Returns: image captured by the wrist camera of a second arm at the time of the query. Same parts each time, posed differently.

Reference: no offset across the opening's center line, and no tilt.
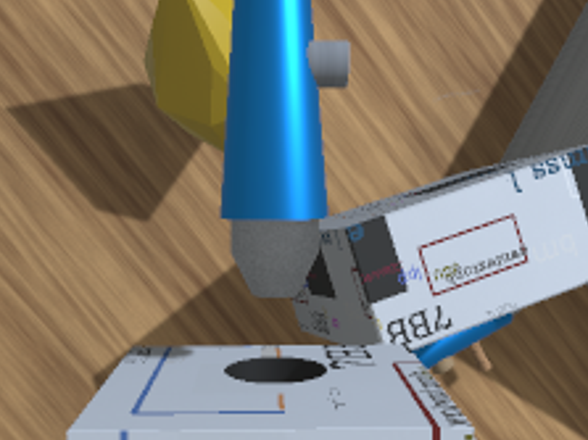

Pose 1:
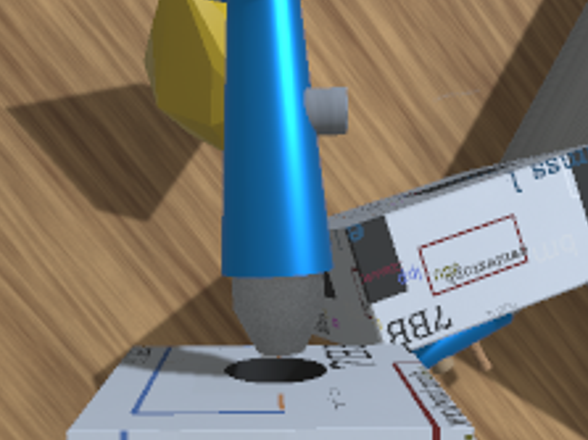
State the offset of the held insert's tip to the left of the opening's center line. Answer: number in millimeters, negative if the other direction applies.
-1

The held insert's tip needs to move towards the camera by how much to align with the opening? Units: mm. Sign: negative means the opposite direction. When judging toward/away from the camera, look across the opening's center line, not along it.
-5

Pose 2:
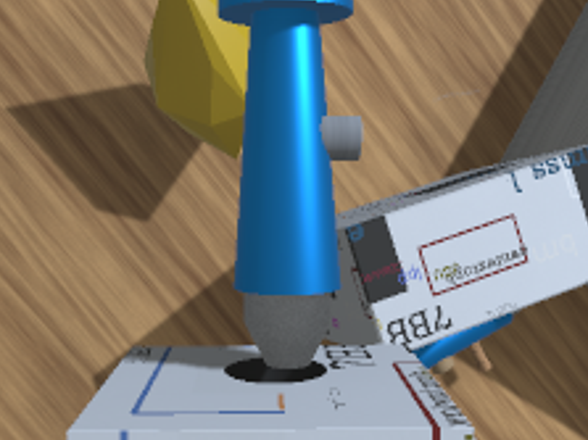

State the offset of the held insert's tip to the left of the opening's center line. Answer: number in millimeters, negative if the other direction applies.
-2

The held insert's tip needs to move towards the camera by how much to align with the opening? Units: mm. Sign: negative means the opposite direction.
0

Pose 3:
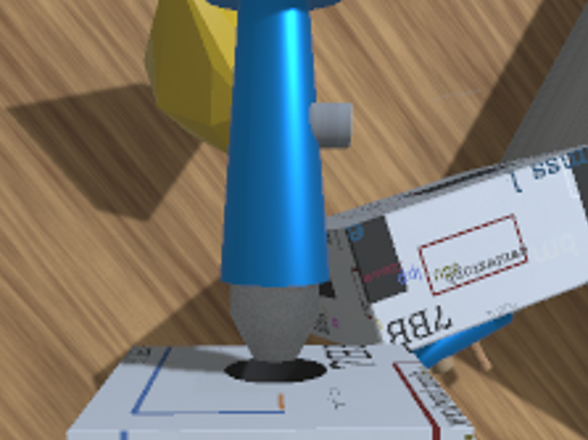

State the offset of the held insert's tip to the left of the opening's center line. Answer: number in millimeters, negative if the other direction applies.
0

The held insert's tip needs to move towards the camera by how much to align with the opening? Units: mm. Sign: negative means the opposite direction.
-2

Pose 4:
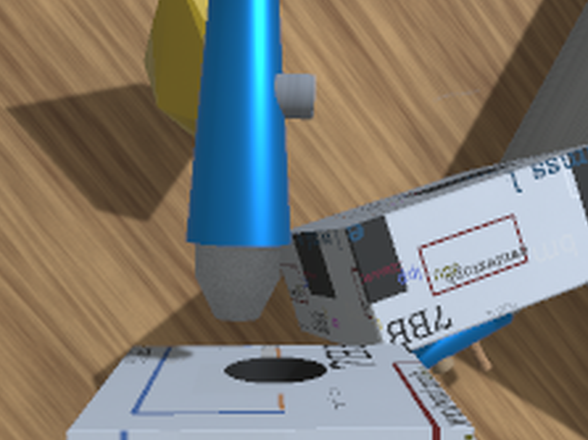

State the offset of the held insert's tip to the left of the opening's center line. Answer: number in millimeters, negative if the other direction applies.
+5

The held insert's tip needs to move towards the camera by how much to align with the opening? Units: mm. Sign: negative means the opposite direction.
+3

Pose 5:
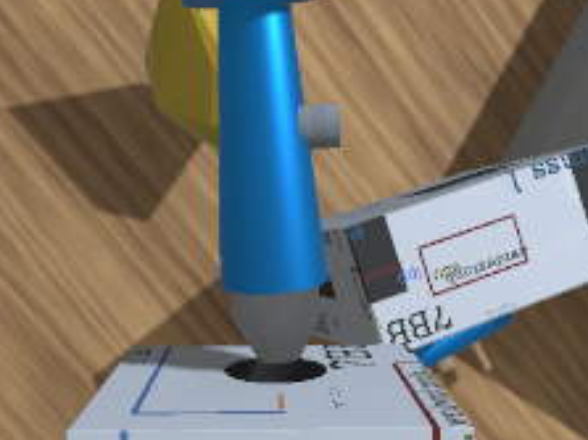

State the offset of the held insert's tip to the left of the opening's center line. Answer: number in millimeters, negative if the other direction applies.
-1

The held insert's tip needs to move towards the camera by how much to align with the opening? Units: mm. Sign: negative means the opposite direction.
0

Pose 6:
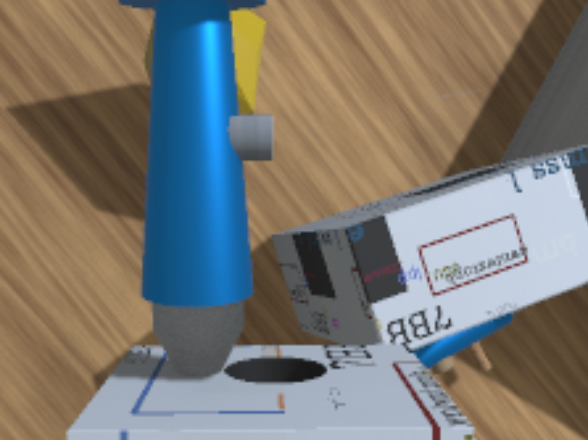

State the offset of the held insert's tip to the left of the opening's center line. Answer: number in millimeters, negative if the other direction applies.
+10

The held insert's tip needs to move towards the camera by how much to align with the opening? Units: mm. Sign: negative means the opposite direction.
-3
